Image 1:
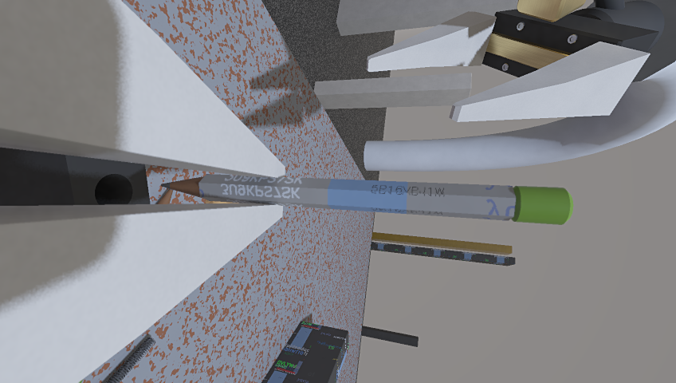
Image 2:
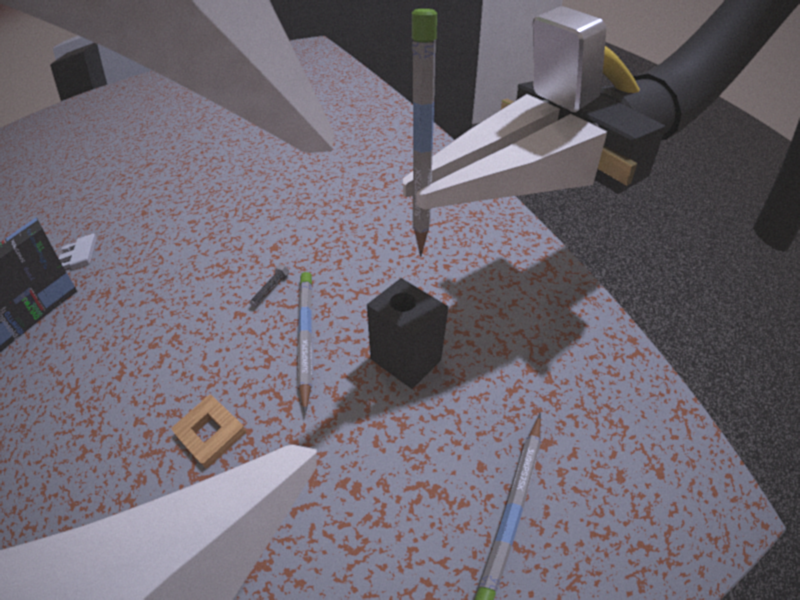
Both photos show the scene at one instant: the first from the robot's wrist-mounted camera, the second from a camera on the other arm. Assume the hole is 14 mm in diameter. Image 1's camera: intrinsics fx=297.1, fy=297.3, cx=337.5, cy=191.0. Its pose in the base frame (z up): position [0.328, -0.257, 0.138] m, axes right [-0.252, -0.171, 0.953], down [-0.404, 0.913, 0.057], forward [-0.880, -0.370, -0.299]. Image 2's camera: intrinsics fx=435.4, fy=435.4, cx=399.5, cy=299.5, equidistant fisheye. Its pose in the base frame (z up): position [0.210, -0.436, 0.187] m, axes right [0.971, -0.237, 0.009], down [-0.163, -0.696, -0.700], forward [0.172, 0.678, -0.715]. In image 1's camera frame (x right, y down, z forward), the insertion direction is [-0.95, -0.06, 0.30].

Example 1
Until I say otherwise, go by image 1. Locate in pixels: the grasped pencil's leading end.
(161, 185)

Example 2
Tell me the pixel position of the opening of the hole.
(114, 192)

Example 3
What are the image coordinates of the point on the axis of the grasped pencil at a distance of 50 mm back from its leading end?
(306, 192)

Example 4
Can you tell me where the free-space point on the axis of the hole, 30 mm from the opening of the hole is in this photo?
(177, 197)

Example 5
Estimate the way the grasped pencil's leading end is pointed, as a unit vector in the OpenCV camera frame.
[-0.96, -0.05, 0.26]

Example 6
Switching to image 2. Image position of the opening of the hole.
(403, 302)

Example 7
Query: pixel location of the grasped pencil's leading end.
(420, 256)

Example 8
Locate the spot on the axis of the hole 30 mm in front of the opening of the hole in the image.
(403, 257)

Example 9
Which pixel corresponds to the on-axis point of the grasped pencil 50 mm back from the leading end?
(422, 164)

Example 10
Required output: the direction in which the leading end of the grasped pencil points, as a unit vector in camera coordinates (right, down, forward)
[0.02, 0.68, 0.74]

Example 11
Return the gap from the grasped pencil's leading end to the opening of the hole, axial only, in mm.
30.3 mm

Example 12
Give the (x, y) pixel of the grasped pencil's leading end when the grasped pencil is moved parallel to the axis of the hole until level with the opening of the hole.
(418, 300)

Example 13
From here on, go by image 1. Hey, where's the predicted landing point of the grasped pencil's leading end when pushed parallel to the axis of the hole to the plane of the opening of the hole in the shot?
(95, 180)

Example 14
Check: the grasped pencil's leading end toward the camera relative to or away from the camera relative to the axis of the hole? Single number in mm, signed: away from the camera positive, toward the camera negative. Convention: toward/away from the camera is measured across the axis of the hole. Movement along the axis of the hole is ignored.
-7.1

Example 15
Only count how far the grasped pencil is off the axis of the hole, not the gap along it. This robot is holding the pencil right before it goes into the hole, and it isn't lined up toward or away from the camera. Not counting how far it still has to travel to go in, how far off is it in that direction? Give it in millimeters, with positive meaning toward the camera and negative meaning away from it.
+7.1 mm

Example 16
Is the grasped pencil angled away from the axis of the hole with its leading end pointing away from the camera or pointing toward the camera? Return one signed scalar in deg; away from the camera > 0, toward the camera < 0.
-2

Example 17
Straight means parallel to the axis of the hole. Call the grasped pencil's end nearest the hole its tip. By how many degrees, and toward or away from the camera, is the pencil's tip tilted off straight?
2 degrees, toward the camera.

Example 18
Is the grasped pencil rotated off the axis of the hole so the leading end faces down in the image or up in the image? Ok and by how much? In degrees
down, 1 deg

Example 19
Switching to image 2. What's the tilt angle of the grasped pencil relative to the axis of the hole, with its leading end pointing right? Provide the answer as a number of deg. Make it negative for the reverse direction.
1
